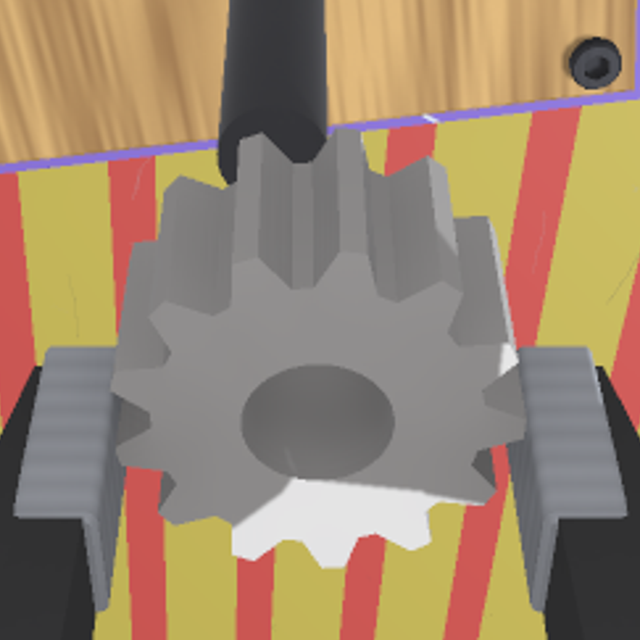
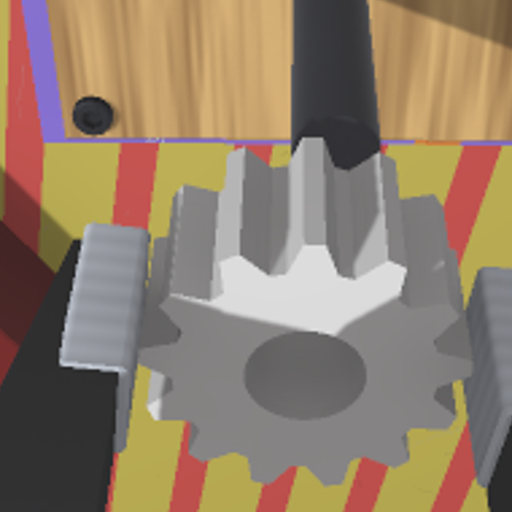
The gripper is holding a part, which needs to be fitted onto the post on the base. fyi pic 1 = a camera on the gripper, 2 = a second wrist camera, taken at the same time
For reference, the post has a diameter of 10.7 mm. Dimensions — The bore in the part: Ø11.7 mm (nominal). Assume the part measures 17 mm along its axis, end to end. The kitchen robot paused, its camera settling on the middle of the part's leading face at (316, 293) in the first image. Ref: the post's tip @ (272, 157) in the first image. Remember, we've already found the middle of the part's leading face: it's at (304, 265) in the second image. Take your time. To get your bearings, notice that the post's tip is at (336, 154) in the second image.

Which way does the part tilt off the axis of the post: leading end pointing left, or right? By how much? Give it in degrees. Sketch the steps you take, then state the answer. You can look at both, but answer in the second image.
Leading end at (304, 265)
10 mm back along its center line: (304, 329)
If it were straight, that would be at (304, 329)
The difference has a component of 0.0 px right
At about 10.12 px/mm, that's 0.0 / 10.12 = 0.0 mm
Its tail end leans asin(0.0 / 10) = 0° that way
Answer: 0 deg
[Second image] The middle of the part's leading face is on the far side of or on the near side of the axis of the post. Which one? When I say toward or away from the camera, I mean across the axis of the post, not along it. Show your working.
The second image: leading end at (304, 265), post at (336, 154)
The first image: leading end at (316, 293), post at (272, 157)
Let g be the gap along the axis, d the offset away from the second image's camera, and s the offset to the right in the second image
s ≈ -3.9 mm
In the second image it looks 11.3 mm out along the axis: 0.56 g + 0.83 d + 0.02 s = 11.3
In the first image it looks 11.2 mm out along the axis: 0.51 g - 0.84 d + 0.18 s = 11.2
Solving: g = 21.7 mm, d = -1.0 mm
Answer: Near side
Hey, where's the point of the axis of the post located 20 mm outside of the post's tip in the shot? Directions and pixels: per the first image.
(269, 279)
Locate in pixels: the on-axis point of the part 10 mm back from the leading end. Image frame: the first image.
(317, 368)
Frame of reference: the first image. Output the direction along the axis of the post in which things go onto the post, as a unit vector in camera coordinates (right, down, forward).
[0.00, -0.68, 0.73]
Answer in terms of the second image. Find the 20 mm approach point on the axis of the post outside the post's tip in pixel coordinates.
(341, 260)
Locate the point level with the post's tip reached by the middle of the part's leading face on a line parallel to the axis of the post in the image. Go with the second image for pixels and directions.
(303, 149)
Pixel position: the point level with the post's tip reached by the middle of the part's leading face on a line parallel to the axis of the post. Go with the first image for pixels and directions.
(314, 158)
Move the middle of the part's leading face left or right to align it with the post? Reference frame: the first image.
Left
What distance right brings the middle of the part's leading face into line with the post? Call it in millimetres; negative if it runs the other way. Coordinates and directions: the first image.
-4.0
